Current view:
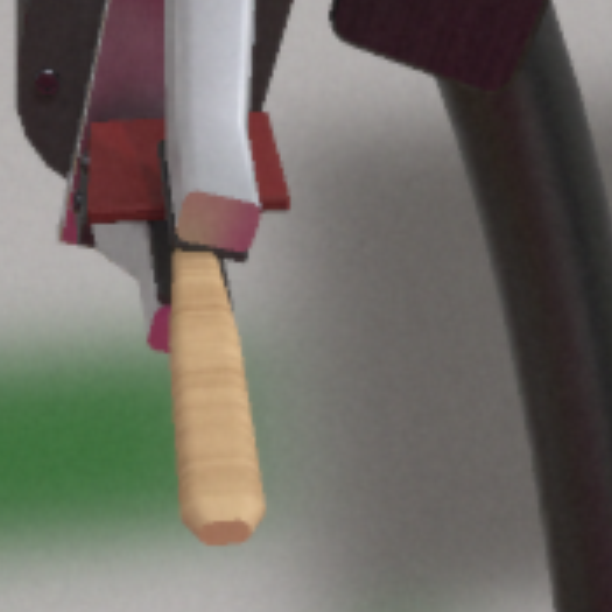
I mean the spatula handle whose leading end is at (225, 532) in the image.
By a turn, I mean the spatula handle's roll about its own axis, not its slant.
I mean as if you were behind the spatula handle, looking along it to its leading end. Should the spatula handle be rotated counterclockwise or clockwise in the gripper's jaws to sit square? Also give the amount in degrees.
18° counterclockwise
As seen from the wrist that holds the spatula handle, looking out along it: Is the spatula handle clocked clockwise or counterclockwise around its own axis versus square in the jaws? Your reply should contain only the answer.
clockwise
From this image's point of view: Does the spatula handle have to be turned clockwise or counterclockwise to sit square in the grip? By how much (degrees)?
18° clockwise
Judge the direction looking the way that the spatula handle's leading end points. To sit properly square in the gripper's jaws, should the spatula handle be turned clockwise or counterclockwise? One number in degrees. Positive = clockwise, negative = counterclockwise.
-18
